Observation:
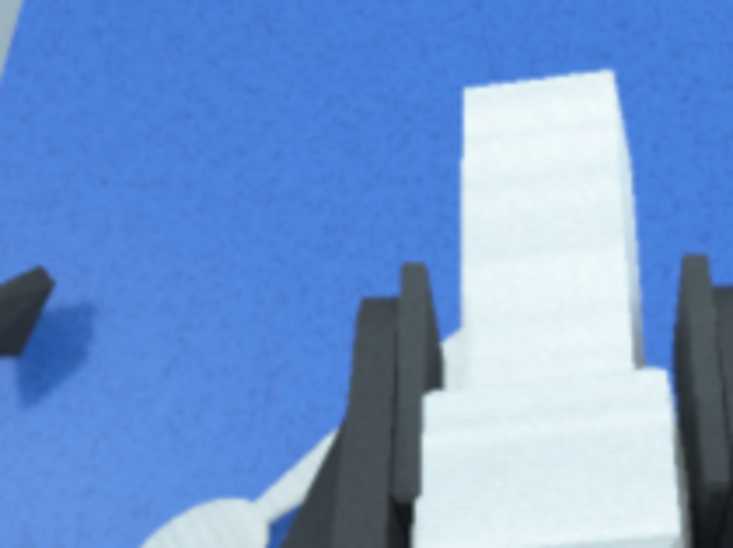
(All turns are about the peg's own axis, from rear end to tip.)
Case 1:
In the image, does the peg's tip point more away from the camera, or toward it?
away
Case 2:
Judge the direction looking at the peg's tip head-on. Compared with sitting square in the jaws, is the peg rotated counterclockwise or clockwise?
clockwise
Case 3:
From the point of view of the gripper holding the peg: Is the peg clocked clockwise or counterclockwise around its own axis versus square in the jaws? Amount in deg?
counterclockwise, 8.3°
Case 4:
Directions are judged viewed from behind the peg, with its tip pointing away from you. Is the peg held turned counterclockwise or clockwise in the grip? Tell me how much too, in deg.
counterclockwise, 8.3°
